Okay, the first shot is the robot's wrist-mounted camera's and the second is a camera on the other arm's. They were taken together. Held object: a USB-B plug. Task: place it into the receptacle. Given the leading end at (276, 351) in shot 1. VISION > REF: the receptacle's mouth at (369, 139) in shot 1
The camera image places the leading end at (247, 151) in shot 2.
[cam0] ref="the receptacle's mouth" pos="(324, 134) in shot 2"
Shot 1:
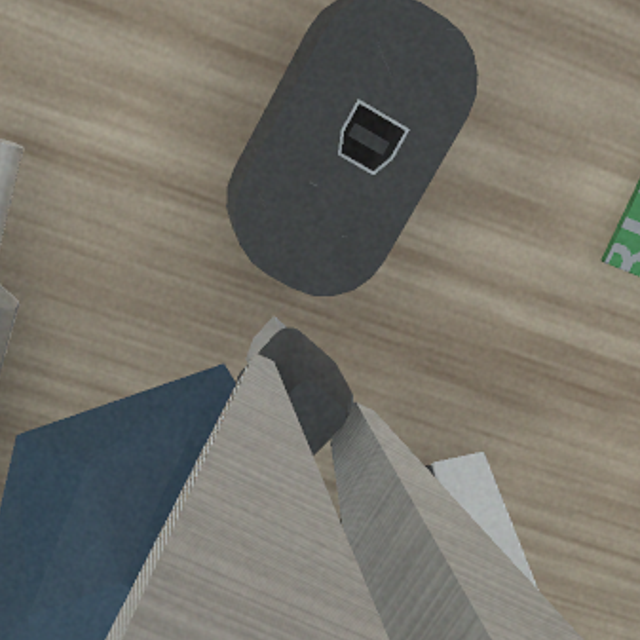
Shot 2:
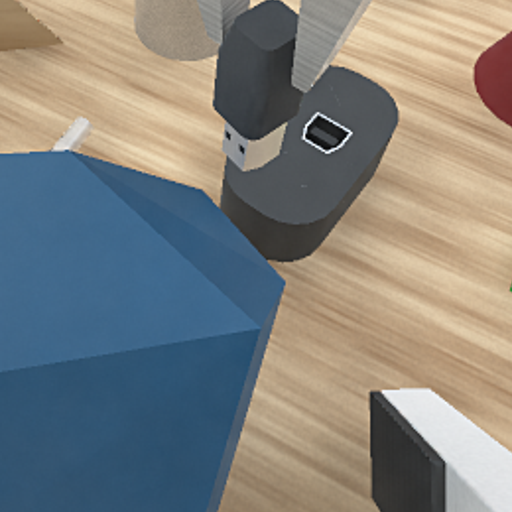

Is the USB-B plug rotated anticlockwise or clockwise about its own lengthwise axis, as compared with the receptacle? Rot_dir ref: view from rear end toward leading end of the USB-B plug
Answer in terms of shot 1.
clockwise

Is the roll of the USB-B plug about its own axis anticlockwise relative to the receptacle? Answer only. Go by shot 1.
no

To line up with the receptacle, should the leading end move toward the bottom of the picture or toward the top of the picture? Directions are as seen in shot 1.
up

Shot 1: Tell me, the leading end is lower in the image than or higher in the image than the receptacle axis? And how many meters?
lower, 0.0267 m

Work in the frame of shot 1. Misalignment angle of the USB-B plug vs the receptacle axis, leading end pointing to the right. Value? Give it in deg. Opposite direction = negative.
0

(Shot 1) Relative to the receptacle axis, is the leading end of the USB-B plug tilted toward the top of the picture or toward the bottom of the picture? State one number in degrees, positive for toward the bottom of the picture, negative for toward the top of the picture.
-1
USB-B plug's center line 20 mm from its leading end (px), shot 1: (294, 394)
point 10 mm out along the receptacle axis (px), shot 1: (381, 147)
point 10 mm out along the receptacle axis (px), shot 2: (334, 105)
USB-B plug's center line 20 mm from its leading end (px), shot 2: (261, 74)
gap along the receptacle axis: 0.0259 m
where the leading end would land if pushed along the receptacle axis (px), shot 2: (235, 223)
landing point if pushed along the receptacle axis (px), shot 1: (259, 309)
